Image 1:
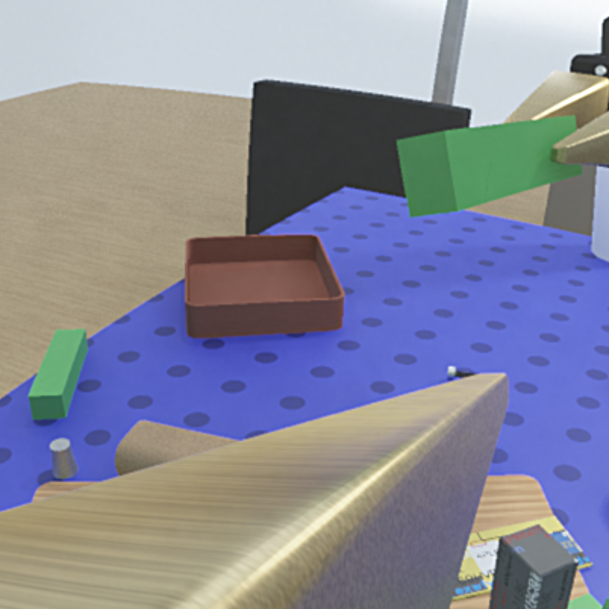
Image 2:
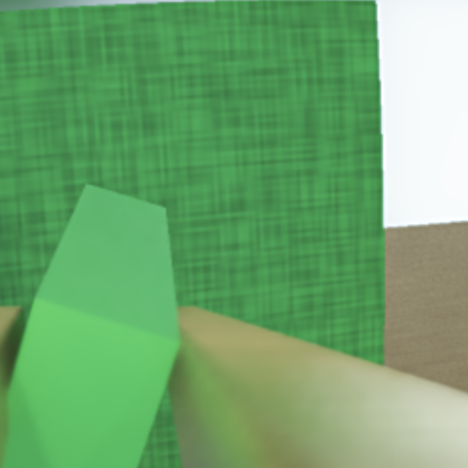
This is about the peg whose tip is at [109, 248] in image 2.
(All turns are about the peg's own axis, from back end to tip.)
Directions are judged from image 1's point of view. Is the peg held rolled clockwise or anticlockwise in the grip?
anticlockwise
